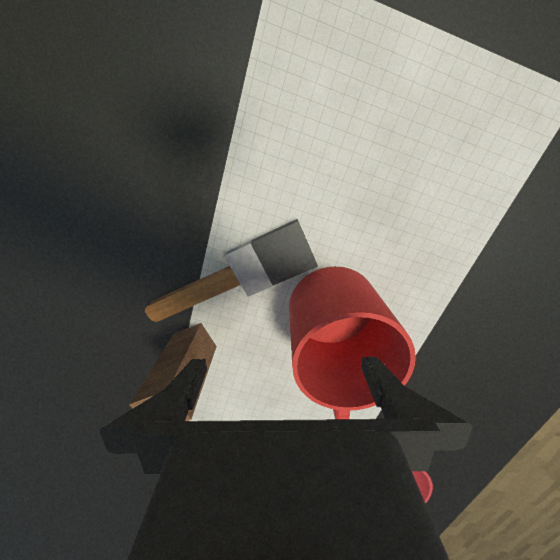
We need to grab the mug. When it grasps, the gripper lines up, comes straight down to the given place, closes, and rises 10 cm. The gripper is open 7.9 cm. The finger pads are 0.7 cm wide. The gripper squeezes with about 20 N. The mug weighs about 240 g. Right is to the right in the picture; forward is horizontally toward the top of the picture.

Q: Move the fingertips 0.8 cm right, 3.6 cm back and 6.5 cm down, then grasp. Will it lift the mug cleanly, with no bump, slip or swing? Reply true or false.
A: true

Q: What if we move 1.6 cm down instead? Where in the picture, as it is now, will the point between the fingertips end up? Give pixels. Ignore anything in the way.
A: (284, 344)

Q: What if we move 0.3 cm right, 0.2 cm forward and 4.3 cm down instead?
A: (288, 315)

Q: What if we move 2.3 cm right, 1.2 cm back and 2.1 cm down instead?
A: (321, 355)

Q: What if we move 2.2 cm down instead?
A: (283, 337)

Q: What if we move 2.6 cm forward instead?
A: (284, 318)

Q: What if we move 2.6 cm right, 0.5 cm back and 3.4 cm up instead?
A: (349, 429)

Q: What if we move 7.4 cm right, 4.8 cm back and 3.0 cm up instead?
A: (439, 485)

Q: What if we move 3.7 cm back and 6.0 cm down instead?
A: (282, 349)
